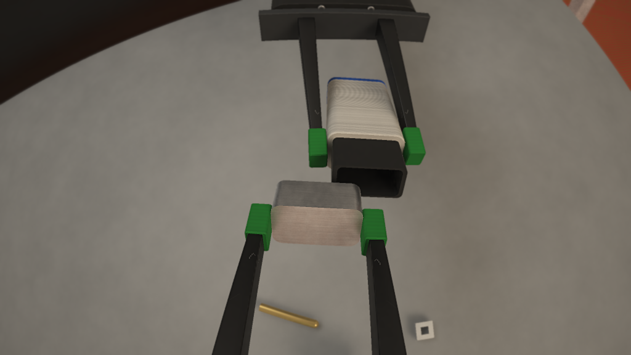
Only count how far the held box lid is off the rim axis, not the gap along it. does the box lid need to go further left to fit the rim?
no
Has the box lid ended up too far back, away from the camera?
Yes
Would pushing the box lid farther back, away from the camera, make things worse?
Yes
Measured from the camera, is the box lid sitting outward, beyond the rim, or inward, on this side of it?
Outward
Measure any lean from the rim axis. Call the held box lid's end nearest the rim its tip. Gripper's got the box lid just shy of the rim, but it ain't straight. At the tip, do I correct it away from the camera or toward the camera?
Toward
